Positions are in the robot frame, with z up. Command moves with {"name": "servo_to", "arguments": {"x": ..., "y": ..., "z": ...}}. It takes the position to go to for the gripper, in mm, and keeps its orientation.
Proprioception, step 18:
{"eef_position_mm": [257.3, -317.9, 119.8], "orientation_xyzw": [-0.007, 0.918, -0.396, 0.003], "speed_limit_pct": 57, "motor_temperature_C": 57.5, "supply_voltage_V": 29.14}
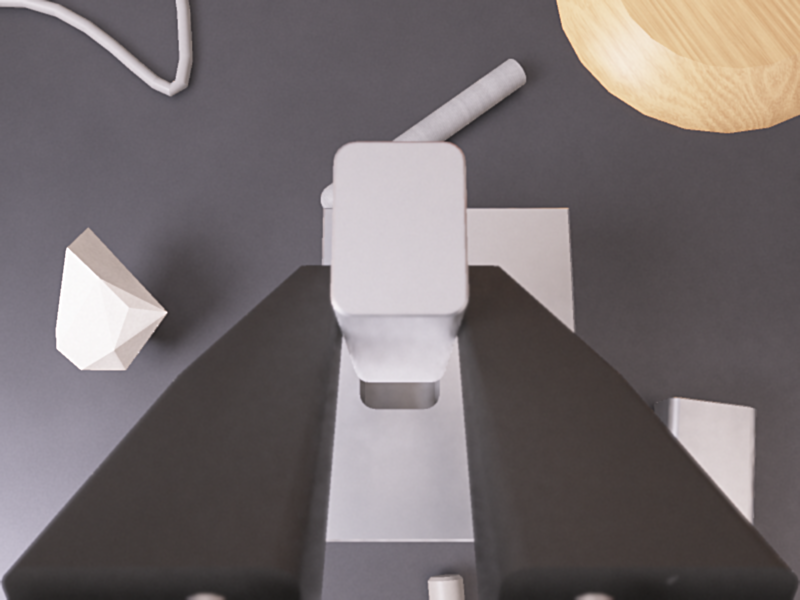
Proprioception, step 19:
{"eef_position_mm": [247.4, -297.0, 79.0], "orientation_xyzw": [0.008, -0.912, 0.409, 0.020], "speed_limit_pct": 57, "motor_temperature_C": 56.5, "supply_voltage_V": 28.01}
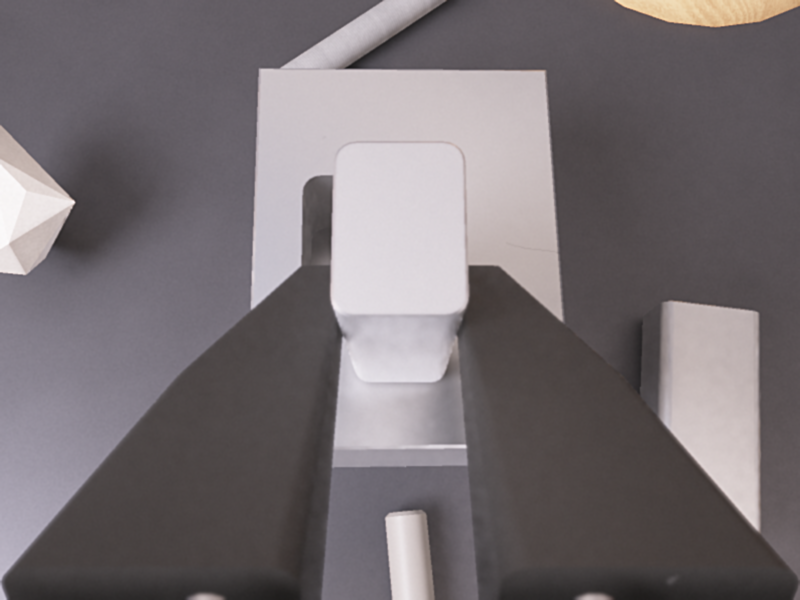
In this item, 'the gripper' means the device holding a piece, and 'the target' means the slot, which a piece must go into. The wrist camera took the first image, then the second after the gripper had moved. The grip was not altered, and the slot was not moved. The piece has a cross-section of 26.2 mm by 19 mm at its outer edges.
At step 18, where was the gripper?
[257.3, -317.9, 119.8]
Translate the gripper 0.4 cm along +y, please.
{"name": "servo_to", "arguments": {"x": 247.4, "y": -293.0, "z": 79.0}}
